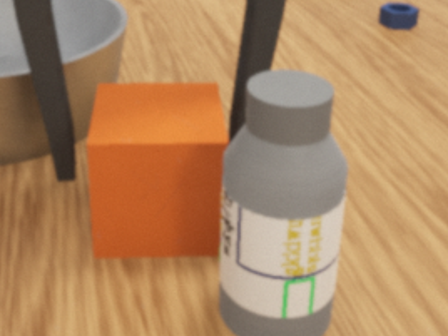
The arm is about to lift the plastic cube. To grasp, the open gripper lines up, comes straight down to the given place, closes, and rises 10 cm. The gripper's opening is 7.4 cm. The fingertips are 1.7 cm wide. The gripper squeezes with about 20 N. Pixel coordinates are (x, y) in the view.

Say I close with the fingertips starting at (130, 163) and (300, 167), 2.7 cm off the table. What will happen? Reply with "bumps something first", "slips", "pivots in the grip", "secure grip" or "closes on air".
bumps something first
